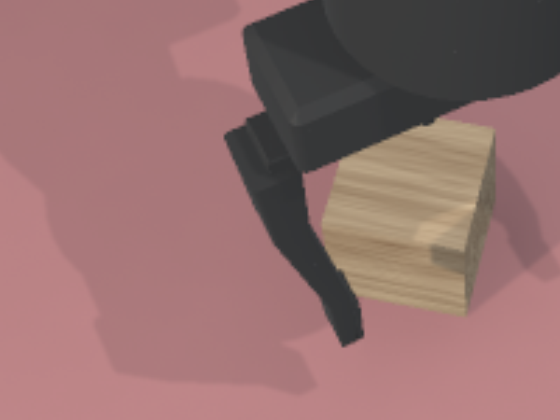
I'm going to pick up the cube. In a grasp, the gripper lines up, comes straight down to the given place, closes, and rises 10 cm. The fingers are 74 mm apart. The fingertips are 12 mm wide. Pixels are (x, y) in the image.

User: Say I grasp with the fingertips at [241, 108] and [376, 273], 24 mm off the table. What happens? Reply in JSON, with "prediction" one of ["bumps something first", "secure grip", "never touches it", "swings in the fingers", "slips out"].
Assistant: {"prediction": "bumps something first"}
